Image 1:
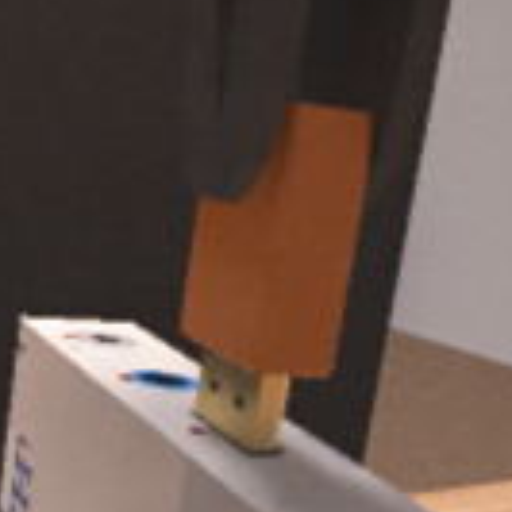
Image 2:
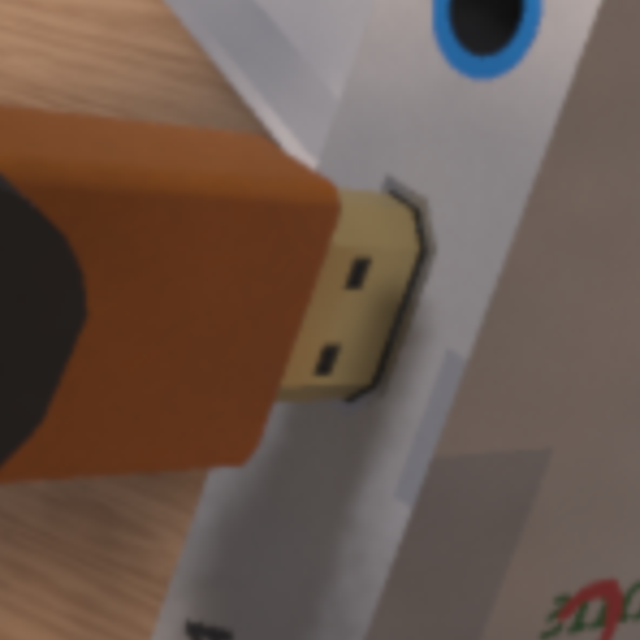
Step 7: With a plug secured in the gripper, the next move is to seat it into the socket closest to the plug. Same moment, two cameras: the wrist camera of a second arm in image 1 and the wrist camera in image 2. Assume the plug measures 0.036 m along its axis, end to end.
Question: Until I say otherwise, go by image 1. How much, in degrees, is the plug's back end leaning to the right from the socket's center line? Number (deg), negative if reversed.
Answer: 0
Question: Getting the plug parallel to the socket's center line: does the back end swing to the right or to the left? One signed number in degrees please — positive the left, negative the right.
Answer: 0
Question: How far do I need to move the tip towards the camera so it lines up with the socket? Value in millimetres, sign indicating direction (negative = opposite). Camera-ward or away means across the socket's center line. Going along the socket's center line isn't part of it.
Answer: -0.1
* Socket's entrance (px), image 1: (239, 433)
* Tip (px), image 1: (238, 431)
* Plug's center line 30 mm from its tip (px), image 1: (282, 161)
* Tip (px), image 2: (375, 302)
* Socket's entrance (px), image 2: (379, 303)
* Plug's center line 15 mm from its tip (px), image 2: (162, 298)
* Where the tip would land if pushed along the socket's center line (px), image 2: (377, 302)
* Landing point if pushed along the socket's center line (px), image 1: (238, 433)
